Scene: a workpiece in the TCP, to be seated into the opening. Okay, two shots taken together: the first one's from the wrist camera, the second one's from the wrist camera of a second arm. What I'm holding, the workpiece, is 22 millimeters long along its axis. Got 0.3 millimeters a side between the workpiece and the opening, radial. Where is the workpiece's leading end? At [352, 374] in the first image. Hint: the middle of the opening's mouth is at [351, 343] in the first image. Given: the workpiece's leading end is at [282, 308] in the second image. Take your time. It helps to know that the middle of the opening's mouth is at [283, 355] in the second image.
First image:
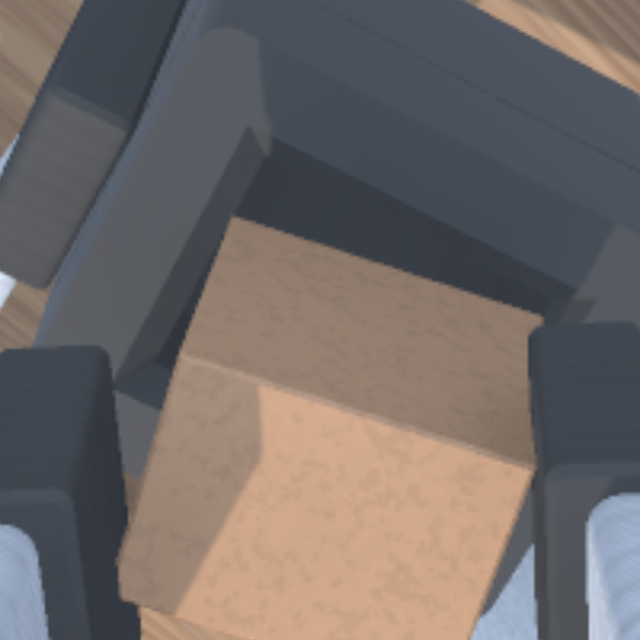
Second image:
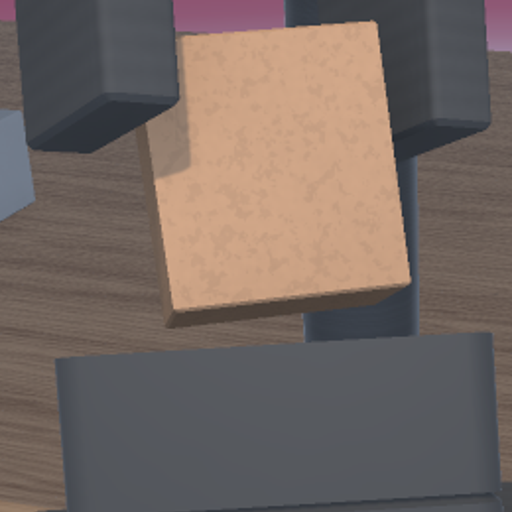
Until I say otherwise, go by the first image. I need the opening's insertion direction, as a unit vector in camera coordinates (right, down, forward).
[-0.04, -0.46, 0.89]
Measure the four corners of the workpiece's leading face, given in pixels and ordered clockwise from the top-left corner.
[232, 214], [543, 315], [464, 525], [166, 432]
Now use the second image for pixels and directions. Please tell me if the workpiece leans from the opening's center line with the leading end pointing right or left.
Right
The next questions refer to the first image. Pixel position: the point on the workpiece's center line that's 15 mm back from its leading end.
[329, 480]
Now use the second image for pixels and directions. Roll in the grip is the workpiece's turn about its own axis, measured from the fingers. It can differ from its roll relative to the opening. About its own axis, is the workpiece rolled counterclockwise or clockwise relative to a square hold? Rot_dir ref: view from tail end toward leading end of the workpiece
Clockwise
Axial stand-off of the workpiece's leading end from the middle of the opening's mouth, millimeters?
4.0 mm
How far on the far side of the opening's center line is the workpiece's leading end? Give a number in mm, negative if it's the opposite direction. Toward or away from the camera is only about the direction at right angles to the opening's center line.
-0.2
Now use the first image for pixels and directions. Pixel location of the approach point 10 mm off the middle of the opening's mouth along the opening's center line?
[348, 413]
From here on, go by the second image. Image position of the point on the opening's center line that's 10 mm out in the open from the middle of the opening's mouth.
[275, 239]
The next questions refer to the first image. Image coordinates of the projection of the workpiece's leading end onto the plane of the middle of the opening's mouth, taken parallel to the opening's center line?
[353, 347]
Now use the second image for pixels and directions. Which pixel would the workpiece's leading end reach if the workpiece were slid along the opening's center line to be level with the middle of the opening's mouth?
[285, 355]
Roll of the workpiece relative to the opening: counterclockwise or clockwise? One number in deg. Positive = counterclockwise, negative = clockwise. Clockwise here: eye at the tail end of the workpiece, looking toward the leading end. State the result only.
11
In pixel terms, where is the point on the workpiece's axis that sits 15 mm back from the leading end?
[258, 132]
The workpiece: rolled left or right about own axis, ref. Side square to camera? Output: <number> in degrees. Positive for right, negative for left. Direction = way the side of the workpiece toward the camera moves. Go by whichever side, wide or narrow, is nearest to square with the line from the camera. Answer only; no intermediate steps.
8
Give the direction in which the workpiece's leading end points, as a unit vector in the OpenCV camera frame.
[0.13, 0.99, 0.10]
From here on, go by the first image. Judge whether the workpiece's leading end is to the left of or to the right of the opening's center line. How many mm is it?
0.1 mm right
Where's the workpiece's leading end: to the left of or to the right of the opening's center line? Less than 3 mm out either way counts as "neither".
neither
